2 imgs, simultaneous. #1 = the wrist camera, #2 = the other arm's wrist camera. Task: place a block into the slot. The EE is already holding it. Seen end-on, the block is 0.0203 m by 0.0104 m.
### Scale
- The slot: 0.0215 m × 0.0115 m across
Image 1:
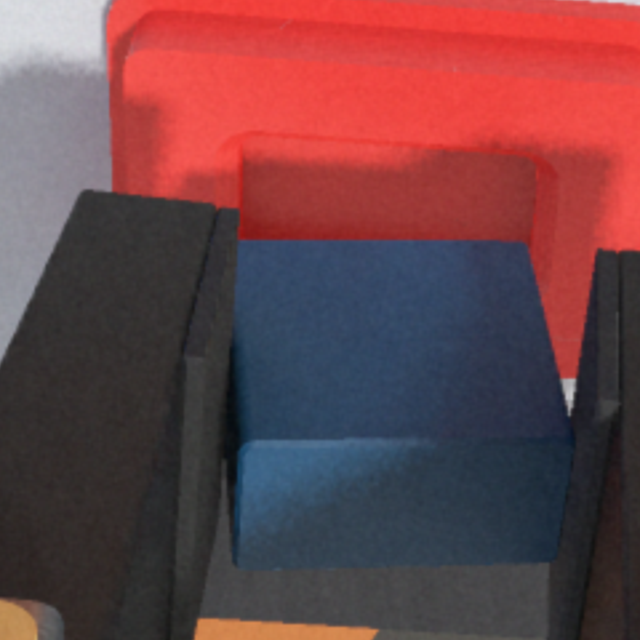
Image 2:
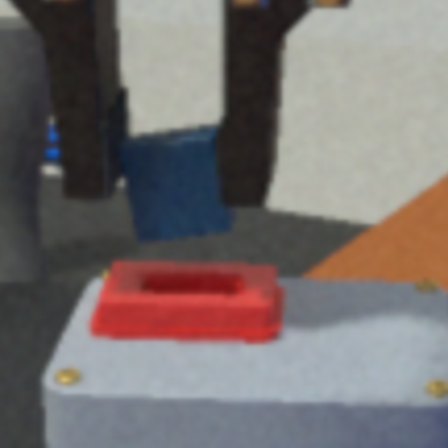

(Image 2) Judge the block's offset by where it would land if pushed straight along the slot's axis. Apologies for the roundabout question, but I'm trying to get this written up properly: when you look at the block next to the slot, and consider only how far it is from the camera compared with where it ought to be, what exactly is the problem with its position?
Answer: It's too close to the camera
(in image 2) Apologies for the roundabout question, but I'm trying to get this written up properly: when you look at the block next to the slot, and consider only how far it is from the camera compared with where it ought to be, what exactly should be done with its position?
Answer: Move it farther from the camera
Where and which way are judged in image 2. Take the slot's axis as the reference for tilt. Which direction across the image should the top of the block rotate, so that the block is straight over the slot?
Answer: Right
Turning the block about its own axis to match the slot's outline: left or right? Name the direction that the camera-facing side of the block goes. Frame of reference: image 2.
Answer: Right
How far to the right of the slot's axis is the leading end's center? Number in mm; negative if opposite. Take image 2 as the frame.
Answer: 0
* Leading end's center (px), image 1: [372, 299]
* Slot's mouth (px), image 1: [385, 223]
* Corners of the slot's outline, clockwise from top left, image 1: [236, 147], [539, 169], [528, 295], [235, 275]
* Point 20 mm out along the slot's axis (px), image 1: [362, 405]
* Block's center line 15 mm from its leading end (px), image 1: [395, 446]
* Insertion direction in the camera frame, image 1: [-0.01, -0.59, 0.81]
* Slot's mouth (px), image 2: [189, 282]
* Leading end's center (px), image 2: [187, 230]
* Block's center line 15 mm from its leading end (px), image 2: [173, 162]
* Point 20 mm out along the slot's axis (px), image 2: [188, 193]
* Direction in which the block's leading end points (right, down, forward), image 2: [0.16, 0.89, 0.44]
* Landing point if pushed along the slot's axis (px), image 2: [188, 288]
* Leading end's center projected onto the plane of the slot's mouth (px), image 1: [386, 186]
